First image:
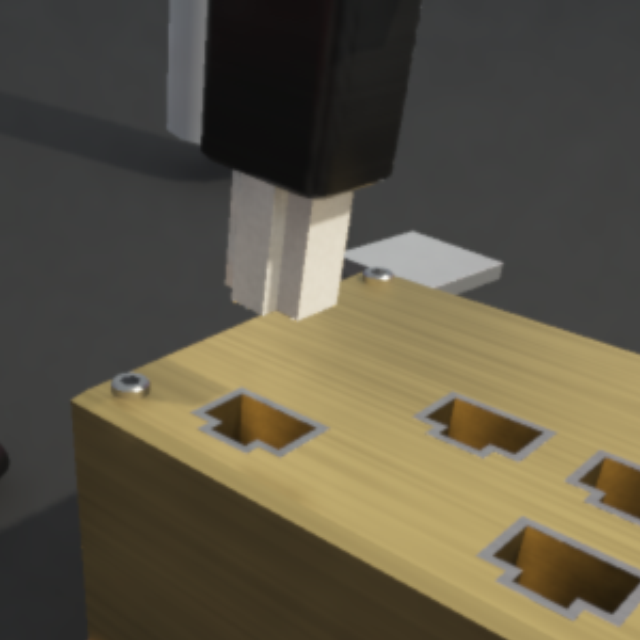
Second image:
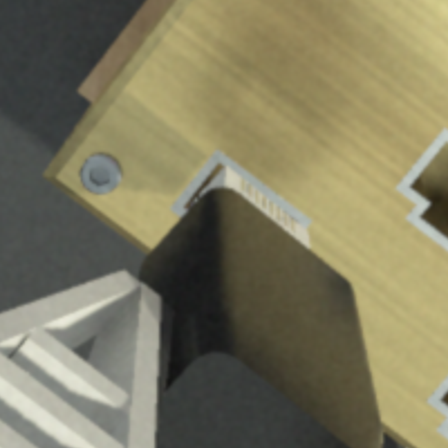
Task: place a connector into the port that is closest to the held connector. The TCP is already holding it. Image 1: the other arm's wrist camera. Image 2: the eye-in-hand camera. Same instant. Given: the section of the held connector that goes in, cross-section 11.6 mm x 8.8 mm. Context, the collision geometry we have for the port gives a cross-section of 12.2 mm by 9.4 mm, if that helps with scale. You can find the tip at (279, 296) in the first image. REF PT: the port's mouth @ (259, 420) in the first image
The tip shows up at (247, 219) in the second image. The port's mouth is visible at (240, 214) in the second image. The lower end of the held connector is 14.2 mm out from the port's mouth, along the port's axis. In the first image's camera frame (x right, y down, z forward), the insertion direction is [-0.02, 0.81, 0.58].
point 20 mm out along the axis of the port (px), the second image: (233, 281)
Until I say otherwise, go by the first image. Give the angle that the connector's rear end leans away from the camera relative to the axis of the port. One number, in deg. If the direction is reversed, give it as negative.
-3
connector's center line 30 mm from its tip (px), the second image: (248, 367)
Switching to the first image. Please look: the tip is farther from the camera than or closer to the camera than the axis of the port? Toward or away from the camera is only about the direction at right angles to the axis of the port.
farther
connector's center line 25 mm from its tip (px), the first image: (305, 64)
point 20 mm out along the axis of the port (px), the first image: (269, 261)
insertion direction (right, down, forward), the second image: [0.04, -0.12, 0.99]
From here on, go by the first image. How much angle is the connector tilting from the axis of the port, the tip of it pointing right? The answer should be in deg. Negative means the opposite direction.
-2
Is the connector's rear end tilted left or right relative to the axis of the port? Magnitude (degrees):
right, 2°
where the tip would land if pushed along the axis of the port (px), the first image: (272, 403)
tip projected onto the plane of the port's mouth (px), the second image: (251, 178)
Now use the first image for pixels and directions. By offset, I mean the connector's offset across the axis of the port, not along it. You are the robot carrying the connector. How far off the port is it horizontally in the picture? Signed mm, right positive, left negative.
+1.4 mm
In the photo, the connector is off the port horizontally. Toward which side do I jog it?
The left side
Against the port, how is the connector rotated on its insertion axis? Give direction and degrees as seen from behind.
Clockwise 3°
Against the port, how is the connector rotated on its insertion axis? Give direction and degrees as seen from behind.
Clockwise 3°
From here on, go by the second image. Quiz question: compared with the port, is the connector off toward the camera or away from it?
Toward it
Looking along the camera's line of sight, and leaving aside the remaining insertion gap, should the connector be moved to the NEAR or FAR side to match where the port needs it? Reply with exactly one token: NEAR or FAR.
FAR
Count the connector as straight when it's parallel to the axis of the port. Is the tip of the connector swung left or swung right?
It's swung left.
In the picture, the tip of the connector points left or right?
left
